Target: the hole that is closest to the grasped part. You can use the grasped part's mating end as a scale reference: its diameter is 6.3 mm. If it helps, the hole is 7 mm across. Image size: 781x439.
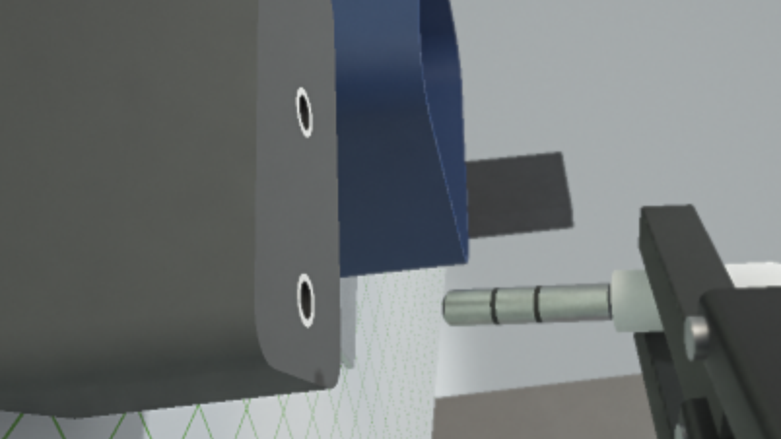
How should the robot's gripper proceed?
Swing the grasped part's back end 4 degrees toward the top of the picture and 14 degrees away from the viewer, pivoting on its tip. Move the grasped part 4.1 mm toward the top of the picture and 2.1 mm away from the viewer. Then push it straight in.
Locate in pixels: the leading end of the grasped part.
(446, 308)
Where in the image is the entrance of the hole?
(305, 300)
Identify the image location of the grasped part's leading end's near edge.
(441, 309)
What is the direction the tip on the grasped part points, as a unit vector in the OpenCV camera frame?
[-0.98, 0.07, 0.19]
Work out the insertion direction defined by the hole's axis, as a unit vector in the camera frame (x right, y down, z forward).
[-0.99, 0.11, -0.05]
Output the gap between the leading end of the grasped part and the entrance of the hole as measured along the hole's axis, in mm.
24.4
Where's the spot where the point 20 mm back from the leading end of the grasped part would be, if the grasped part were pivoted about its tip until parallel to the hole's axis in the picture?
(560, 295)
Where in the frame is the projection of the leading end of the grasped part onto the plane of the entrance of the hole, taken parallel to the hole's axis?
(304, 324)
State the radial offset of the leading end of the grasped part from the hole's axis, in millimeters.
4.6
